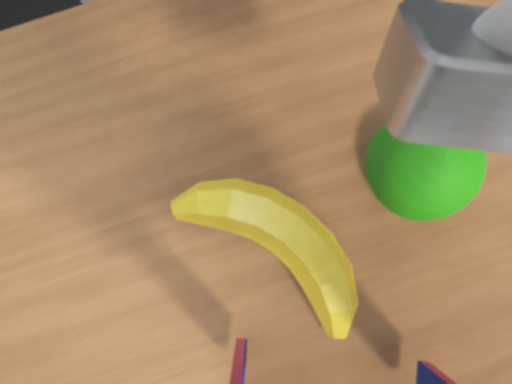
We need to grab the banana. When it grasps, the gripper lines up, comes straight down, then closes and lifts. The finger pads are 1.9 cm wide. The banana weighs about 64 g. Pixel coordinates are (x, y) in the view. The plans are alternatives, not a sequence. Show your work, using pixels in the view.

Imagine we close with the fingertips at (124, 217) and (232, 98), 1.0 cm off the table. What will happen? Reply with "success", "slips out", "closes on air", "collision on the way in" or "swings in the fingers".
Way in: clear.
Between the pads: nothing. They close 0.6 cm to the side of it.
Answer: closes on air

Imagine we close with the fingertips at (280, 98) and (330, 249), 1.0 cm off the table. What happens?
Way in: a finger hits the banana at (320, 257).
Answer: A finger hits the banana on the way in.
